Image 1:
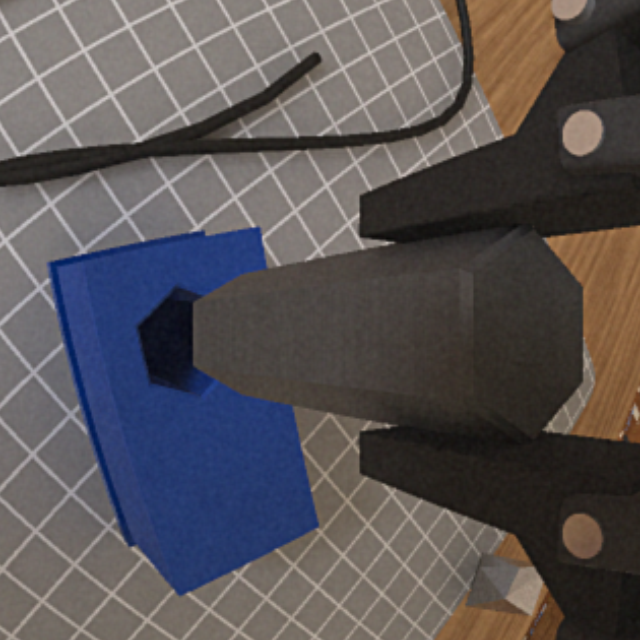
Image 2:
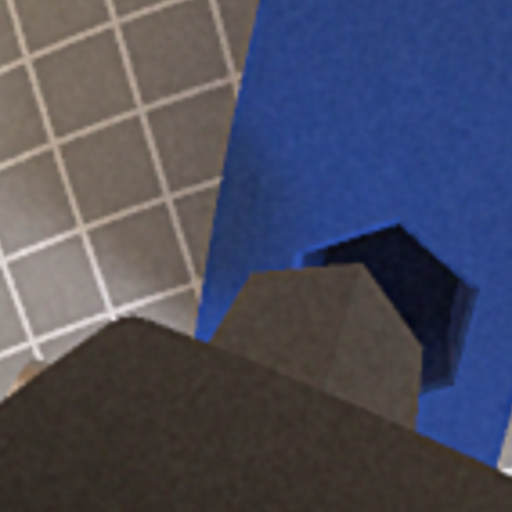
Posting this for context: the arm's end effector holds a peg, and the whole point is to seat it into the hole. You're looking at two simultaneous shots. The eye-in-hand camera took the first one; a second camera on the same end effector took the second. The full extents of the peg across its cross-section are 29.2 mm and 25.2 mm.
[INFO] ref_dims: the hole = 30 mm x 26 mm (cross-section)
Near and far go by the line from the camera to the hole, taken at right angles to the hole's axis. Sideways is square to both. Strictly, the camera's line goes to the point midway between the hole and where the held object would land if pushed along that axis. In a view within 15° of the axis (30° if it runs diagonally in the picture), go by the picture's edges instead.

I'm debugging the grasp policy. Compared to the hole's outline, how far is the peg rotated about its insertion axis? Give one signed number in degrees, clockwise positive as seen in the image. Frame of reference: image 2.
14°
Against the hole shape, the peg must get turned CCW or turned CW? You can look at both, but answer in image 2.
CCW
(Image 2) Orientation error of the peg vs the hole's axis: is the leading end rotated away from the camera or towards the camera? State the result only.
towards
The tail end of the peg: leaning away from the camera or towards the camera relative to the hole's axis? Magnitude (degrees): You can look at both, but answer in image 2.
away, 4 degrees
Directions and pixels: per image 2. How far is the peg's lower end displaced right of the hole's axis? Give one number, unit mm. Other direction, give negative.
-6
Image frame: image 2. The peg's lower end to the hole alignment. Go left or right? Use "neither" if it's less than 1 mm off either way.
right
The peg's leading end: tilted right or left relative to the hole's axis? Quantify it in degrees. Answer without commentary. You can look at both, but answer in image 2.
left, 2 degrees
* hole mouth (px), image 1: (190, 342)
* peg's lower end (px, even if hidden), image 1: (239, 334)
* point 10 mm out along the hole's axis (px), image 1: (204, 346)
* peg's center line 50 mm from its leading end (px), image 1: (362, 334)
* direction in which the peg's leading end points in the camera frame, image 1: [-0.66, 0.00, 0.75]
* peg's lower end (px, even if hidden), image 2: (316, 352)
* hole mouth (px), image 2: (376, 318)
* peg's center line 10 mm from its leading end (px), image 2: (306, 380)
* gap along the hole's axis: 17 mm
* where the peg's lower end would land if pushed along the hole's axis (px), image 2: (330, 321)
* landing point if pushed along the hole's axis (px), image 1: (211, 329)
